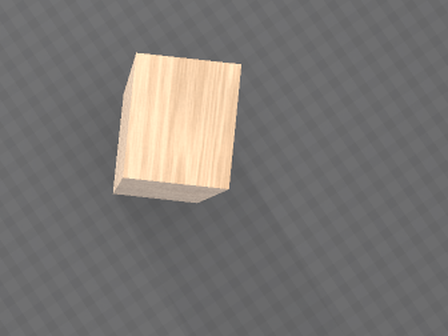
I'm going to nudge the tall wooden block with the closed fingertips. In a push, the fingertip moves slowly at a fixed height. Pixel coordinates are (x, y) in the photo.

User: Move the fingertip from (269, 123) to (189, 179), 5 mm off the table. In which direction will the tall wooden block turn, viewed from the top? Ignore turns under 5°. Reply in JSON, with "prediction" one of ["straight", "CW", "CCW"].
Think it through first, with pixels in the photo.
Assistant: In the photo, it goes mostly left.
The center of mass is at (170, 136). Projected to the push's height, it's at (161, 147).
The push's line passes below the center of mass.
Pushing left, below the center of mass, turns it clockwise.
Answer: {"prediction": "CW"}
